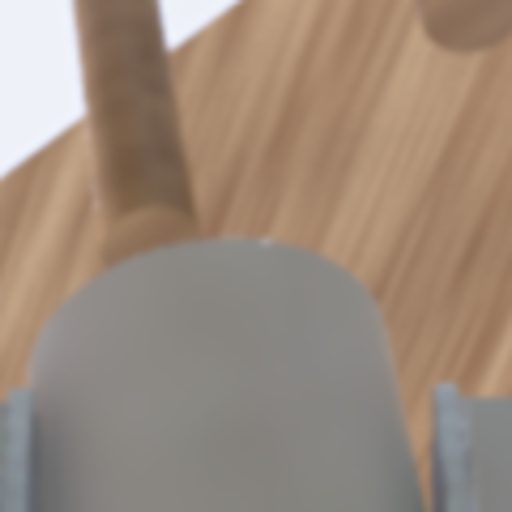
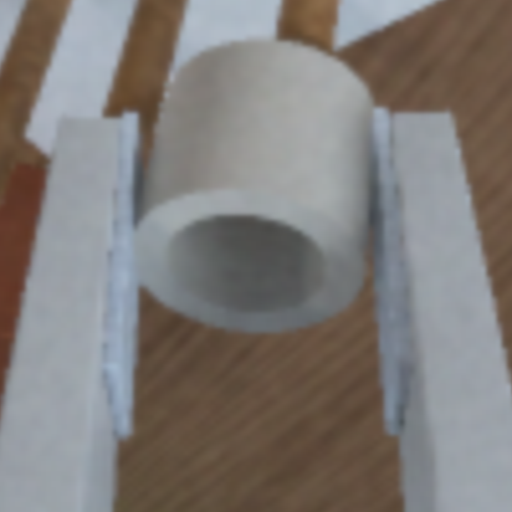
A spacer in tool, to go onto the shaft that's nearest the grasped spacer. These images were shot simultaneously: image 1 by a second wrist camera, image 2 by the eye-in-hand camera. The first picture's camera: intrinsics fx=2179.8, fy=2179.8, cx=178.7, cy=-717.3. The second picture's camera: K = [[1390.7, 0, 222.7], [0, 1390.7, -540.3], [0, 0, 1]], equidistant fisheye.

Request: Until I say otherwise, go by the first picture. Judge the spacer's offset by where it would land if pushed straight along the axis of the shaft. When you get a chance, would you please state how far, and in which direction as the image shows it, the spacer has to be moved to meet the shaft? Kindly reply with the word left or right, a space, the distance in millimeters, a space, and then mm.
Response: left 2.4 mm
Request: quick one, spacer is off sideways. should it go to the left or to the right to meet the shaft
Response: to the left
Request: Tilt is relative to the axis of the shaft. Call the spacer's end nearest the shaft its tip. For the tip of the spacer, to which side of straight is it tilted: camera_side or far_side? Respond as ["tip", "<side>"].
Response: ["tip", "camera_side"]
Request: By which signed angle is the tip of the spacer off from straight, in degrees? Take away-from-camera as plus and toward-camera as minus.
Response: -3°
